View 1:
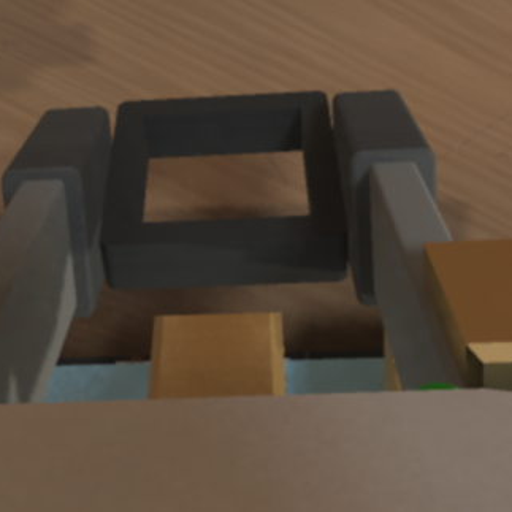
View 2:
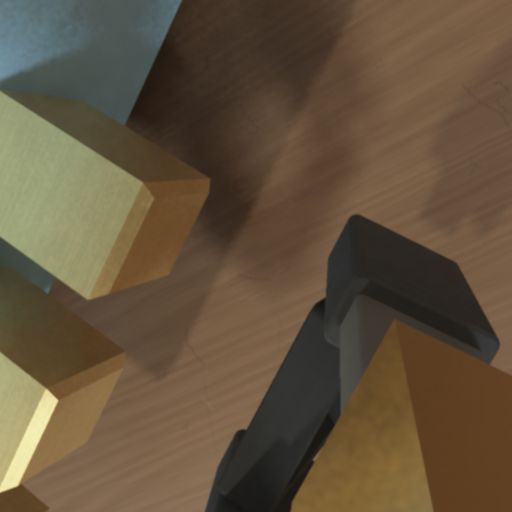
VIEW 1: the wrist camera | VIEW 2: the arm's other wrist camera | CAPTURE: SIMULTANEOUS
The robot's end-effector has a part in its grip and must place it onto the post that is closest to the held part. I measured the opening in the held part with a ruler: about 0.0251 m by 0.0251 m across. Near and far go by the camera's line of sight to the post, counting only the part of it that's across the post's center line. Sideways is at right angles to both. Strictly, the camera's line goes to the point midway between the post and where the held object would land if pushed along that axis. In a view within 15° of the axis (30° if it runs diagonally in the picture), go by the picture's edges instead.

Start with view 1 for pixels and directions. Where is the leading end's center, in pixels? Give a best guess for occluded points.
(225, 206)

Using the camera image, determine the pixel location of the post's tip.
(215, 356)

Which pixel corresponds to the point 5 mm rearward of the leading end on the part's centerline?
(223, 181)

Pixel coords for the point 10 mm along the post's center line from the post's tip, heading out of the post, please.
(211, 314)

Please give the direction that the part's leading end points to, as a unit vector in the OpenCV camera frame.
[0.10, 0.85, 0.53]

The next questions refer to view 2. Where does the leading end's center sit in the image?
(303, 364)

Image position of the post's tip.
(162, 240)

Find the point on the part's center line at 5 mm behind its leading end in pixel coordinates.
(327, 381)

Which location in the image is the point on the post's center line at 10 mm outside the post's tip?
(204, 268)

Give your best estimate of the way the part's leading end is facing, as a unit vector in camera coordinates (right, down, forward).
[-0.83, -0.48, 0.27]

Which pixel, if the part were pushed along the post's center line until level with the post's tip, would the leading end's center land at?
(148, 260)

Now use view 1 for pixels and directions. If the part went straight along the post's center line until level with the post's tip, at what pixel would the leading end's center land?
(239, 361)

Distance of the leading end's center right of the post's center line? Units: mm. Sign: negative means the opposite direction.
4.0

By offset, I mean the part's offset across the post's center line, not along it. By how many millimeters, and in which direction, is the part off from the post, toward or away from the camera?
1.7 mm toward the camera

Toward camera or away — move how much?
1.7 mm away from the camera.

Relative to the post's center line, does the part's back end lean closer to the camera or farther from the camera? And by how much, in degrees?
1 degree closer

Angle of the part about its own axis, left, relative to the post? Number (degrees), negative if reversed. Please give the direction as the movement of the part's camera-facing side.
-1
